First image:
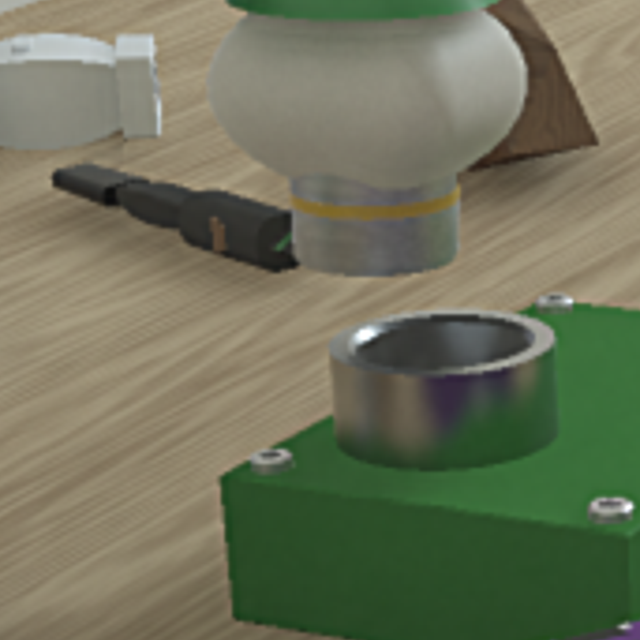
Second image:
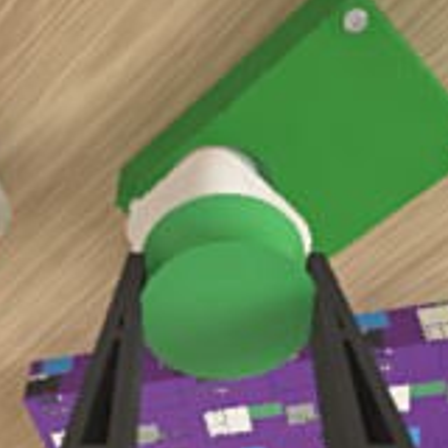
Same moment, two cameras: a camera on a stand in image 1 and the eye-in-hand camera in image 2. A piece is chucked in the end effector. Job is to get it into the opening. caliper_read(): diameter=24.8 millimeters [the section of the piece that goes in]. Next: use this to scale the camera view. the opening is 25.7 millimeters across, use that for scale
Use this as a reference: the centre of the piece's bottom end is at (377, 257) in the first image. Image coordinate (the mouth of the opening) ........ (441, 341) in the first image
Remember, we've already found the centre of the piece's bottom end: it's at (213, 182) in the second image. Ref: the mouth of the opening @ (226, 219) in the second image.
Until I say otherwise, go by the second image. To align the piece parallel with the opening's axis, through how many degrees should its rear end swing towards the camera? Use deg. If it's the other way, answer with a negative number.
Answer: -1

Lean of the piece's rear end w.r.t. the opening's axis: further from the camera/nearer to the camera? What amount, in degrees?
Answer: 1° nearer

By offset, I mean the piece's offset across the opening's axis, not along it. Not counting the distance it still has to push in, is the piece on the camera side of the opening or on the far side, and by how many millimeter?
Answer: On the camera side, 18 mm.

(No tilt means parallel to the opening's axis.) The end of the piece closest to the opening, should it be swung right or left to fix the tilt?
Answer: It should be swung right.

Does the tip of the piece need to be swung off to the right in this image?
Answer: Yes.

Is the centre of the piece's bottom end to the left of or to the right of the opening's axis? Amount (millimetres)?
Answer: 3 mm left

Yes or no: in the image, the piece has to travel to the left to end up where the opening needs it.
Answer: No

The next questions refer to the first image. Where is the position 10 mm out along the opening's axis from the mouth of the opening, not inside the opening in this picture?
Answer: (437, 274)

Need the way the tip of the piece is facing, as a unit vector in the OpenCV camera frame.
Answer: [-0.01, 0.91, 0.41]

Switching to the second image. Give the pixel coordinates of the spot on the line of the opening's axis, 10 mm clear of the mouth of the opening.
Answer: (228, 238)

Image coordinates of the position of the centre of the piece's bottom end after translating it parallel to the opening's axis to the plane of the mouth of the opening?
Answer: (213, 167)

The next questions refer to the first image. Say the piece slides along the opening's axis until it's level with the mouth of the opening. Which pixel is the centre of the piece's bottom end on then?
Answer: (381, 312)

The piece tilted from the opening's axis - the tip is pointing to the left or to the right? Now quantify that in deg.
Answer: 1° left
